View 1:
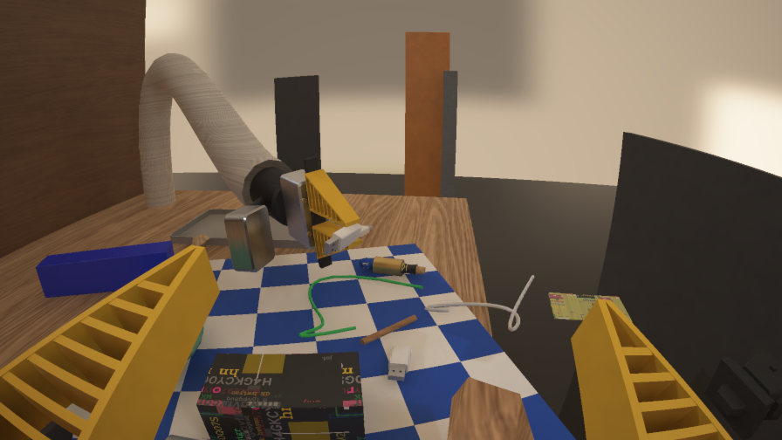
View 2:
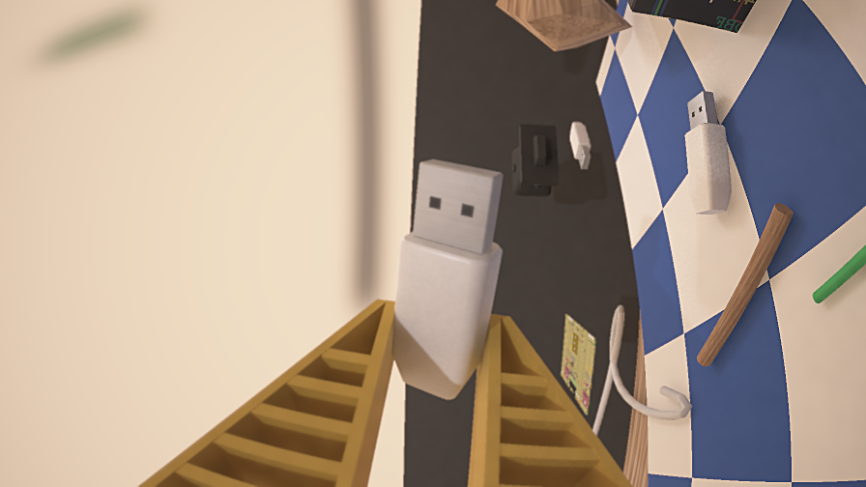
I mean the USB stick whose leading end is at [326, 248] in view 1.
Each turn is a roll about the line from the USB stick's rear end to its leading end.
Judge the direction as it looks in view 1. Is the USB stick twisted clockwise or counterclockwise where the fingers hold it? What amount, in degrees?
Clockwise, 21 deg
